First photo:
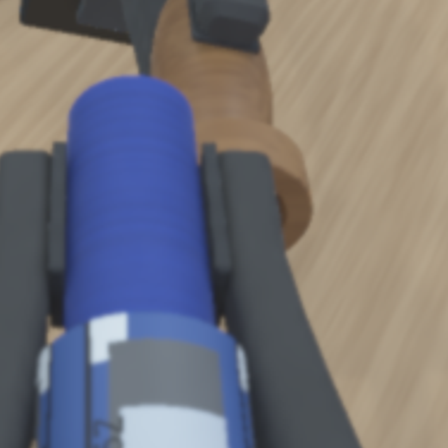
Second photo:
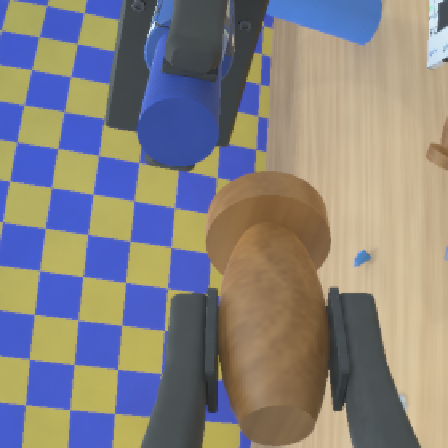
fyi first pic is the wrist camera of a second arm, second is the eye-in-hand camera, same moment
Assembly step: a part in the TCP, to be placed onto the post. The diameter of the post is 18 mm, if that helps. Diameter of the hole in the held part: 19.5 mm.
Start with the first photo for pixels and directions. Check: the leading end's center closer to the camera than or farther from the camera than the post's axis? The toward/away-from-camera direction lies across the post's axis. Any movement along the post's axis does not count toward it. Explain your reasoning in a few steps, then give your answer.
The first photo: leading end at (228, 219), post at (130, 122)
The second photo: leading end at (267, 219), post at (177, 133)
Let g be the gap along the axis, d the offset away from the first photo's camera, and s the offset to the right in the first photo
s ≈ 13.6 mm
In the first photo it looks -16.5 mm out along the axis: 0.69 g - 0.72 d + 0.05 s = -16.5
In the second photo it looks 23.5 mm across the axis (right is positive): 0.98 d - 0.2 s = 23.5
Solving: g = 3.0 mm, d = 26.8 mm
Final answer: farther

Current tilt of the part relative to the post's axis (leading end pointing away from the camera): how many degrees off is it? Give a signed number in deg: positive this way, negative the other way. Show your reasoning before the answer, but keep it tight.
Leading end at (228, 219)
30 mm back along its center line: (212, 95)
If it were straight, that would be at (212, 95)
The difference has a component of 0.0 px closer to the camera
At about 4.01 px/mm, that's 0.0 / 4.01 = 0.0 mm
Its tail end leans asin(0.0 / 30) = 0° that way
Final answer: 0
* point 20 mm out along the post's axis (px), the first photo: (126, 34)
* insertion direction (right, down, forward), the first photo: [0.01, 0.74, -0.68]
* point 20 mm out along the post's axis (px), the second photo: (170, 186)
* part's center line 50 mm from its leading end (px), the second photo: (276, 391)
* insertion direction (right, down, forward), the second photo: [-0.02, -0.74, 0.68]
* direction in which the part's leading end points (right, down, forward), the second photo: [-0.02, -0.74, 0.68]
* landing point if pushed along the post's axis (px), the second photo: (266, 211)
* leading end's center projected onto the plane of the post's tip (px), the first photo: (230, 234)

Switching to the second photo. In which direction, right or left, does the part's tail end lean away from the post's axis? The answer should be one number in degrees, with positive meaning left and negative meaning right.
0
